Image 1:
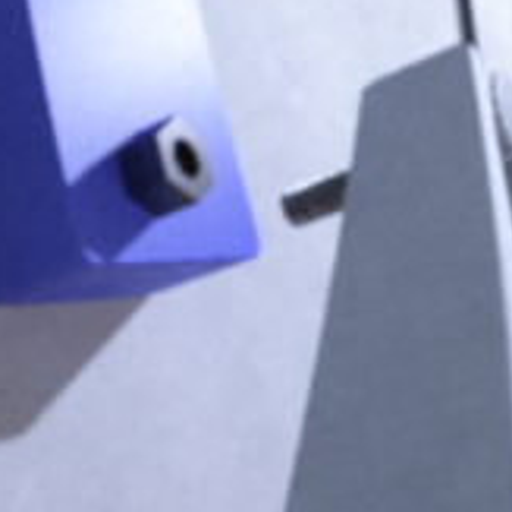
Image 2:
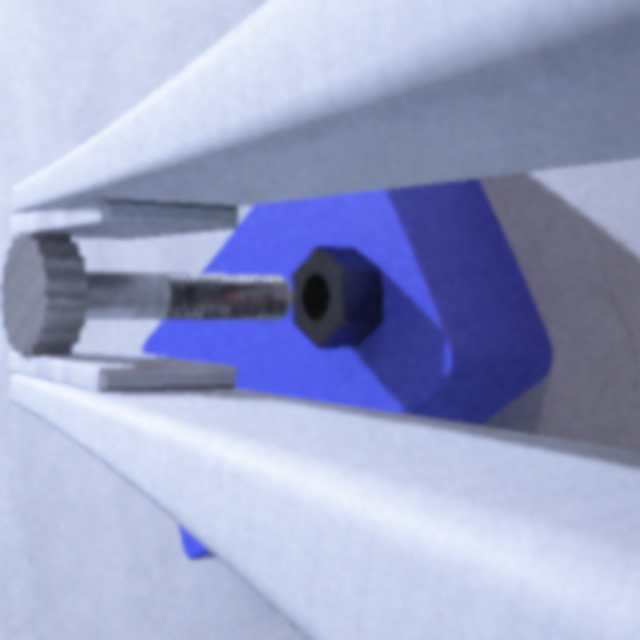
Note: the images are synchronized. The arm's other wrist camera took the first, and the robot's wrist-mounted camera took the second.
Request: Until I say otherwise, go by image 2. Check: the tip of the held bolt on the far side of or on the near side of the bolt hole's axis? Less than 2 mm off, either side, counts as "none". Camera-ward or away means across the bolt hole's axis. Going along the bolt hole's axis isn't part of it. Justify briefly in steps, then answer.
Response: Image 2: tip at (279, 298), bolt hole at (315, 296)
Image 1: tip at (290, 210), bolt hole at (186, 158)
Let g be the gap along the axis, d the offset away from image 2's camera, and s the offset downward in image 2
s ≈ 0.2 mm
In image 2 it looks 4.1 mm out along the axis: 0.77 g + 0.64 d = 4.1
In image 1 it looks 11.0 mm across the axis (down is positive): -0.67 d - 0.75 s = 11.0
Solving: g = 19.2 mm, d = -16.6 mm
Answer: Near side
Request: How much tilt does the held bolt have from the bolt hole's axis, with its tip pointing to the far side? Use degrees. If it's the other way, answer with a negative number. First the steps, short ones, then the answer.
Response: If it were straight, the held bolt would be seen about 52° from end-on
It's seen about 52° from end-on
Its tail end leans 52 - 52 = 0°
Answer: 0
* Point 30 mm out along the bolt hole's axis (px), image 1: (364, 81)
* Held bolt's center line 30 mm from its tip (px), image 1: (506, 124)
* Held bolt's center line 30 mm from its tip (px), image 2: (37, 294)
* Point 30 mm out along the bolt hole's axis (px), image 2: (128, 293)
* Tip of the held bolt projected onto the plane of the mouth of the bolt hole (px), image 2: (399, 300)
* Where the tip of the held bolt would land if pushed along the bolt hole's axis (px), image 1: (171, 255)
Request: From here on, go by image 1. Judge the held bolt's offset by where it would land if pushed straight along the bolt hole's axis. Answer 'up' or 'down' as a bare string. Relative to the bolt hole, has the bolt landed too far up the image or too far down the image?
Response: down
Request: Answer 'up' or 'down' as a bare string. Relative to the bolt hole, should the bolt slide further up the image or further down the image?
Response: up
